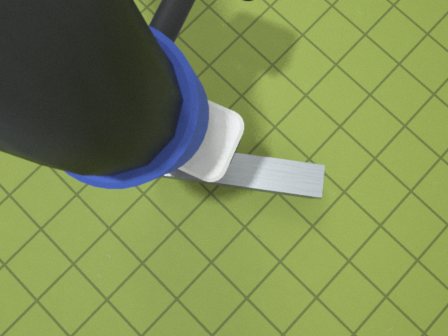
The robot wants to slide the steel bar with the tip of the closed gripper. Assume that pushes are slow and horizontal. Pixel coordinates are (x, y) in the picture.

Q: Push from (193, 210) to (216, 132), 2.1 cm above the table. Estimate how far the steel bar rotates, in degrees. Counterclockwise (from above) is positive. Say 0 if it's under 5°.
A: -39
